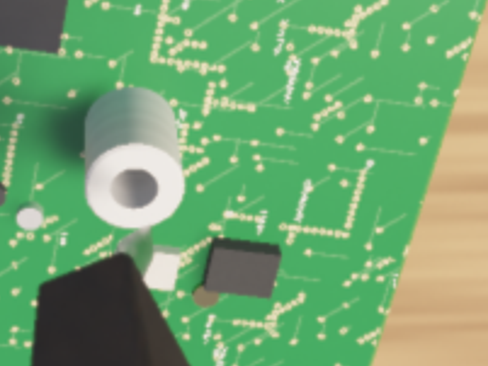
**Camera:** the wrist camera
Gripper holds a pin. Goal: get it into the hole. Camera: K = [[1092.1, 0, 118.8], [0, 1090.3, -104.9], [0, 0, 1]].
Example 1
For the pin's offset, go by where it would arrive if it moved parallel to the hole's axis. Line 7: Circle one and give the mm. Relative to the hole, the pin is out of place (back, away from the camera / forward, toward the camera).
Forward, toward the camera, 2 mm

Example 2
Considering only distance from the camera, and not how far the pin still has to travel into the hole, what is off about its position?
It is too close to the camera

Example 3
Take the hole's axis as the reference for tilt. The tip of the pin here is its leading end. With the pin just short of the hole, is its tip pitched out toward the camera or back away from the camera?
Back away from the camera

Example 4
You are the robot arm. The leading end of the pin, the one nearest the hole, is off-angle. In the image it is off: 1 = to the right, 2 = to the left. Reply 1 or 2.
1

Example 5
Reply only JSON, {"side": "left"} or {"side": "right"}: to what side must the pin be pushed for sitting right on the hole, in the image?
{"side": "left"}

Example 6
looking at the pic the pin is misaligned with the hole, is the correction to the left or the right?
to the left

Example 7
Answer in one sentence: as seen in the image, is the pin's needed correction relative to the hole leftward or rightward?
Its needed correction is leftward.
